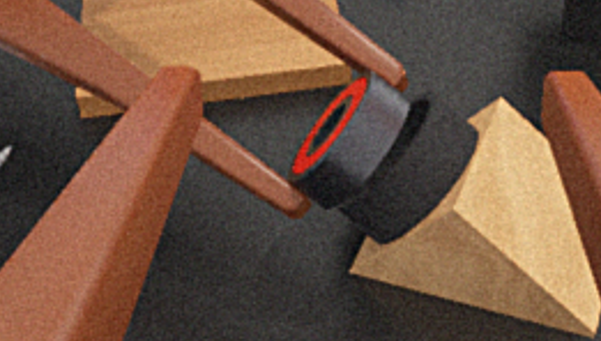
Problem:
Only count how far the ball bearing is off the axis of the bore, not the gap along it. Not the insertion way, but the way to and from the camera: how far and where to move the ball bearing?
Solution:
23 mm farther from the camera

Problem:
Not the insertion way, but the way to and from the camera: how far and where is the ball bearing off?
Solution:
23 mm too close to the camera

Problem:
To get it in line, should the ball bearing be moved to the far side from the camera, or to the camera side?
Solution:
To the far side from the camera, 23 mm.

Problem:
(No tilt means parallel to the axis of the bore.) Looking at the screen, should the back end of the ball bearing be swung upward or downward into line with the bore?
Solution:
upward

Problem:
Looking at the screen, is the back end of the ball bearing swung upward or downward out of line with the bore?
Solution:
downward

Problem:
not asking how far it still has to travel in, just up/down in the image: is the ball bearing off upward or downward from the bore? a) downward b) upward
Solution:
a

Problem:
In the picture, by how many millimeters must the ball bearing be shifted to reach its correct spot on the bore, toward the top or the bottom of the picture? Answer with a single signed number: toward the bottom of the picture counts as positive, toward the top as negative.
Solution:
-3 mm
